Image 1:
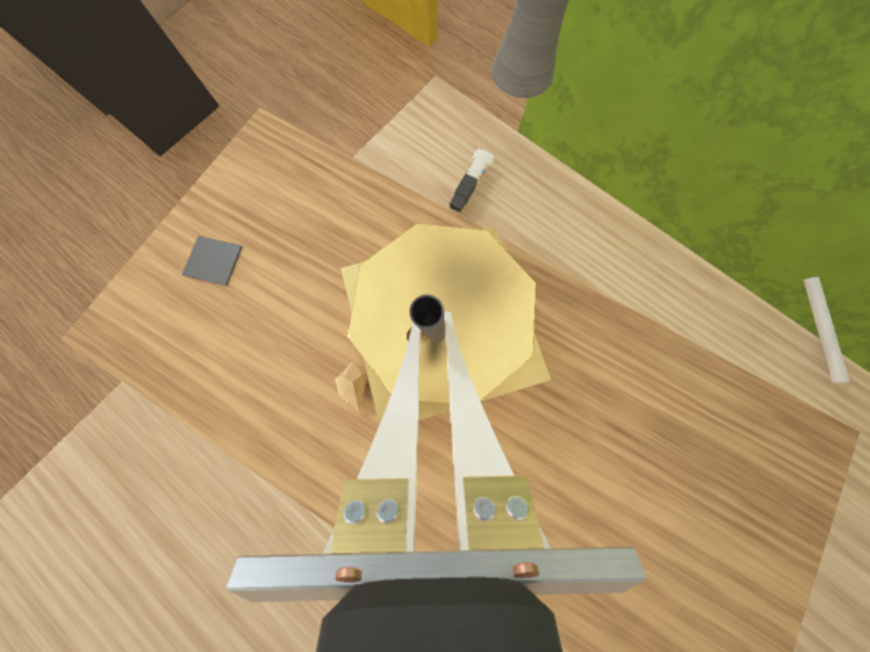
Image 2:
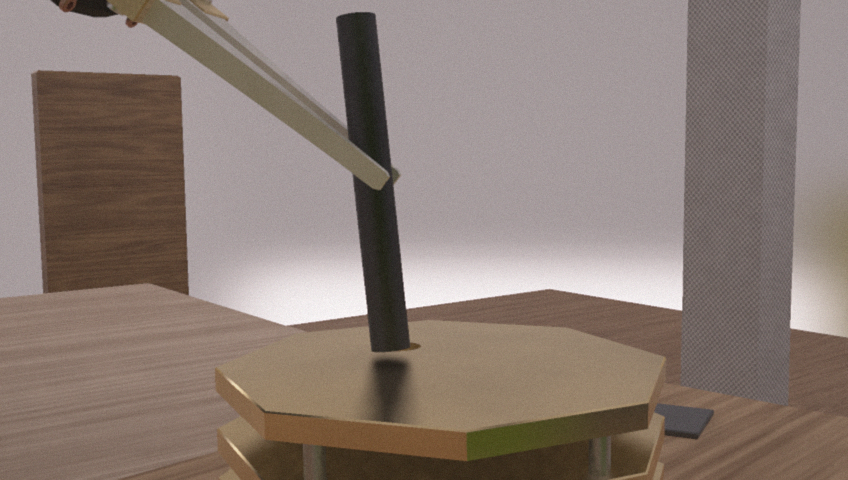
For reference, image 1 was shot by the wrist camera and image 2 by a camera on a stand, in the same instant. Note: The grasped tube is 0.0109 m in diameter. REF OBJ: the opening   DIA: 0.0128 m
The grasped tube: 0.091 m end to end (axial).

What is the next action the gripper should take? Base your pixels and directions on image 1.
Tilt the grasped tube's rear end 2 deg to the right and 6 deg toward the top of the picture, pivoting on its tip. Move the grasped tube 11.9 mm to the left and 0.9 mm toward the bottom of the picture. Then push it straight in.
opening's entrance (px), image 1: (416, 335)
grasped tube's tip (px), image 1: (436, 333)
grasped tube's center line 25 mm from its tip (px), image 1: (435, 330)
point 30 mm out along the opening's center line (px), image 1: (413, 325)
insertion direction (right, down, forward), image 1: [0.00, 0.20, 0.98]
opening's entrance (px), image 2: (398, 346)
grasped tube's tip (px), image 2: (390, 348)
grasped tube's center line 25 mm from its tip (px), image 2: (381, 258)
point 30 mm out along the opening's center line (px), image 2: (397, 242)
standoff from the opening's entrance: 1.9 mm
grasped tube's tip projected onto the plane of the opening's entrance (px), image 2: (390, 355)
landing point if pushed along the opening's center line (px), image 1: (436, 334)
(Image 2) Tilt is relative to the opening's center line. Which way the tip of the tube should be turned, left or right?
It should be turned to the left.
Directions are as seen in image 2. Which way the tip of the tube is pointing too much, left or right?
It points too much to the right.
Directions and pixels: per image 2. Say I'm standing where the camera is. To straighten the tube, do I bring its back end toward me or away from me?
Toward
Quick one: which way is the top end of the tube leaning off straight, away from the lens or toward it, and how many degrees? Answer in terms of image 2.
Away from the lens, 4°
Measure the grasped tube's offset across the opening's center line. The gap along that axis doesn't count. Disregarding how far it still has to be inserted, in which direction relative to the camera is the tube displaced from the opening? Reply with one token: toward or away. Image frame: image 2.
toward
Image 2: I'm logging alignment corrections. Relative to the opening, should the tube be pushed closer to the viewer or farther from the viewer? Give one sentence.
It should be pushed farther from the viewer.
